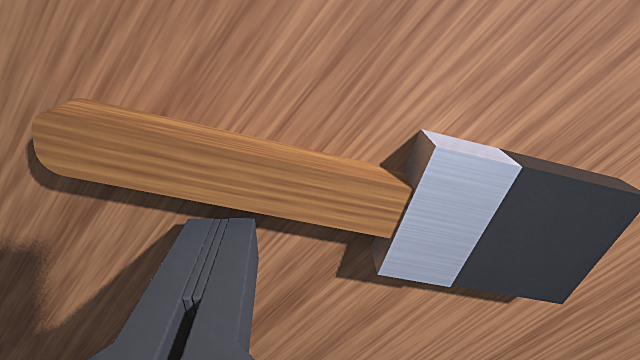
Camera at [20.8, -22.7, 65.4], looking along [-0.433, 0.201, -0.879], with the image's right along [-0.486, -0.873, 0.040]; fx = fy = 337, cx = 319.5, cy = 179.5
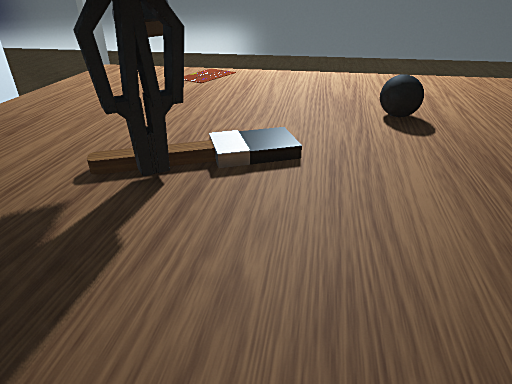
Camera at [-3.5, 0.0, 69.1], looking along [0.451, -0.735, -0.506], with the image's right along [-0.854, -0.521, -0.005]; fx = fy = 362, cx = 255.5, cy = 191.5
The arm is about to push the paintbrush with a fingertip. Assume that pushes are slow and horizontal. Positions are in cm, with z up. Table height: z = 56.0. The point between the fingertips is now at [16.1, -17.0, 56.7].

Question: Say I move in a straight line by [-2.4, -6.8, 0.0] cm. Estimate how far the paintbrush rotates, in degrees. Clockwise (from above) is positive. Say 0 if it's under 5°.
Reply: 0

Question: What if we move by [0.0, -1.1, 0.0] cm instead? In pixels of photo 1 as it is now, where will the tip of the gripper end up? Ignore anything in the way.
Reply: [252, 225]

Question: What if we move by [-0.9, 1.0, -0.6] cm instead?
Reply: [219, 258]

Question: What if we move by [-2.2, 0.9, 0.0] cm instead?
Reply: [240, 292]
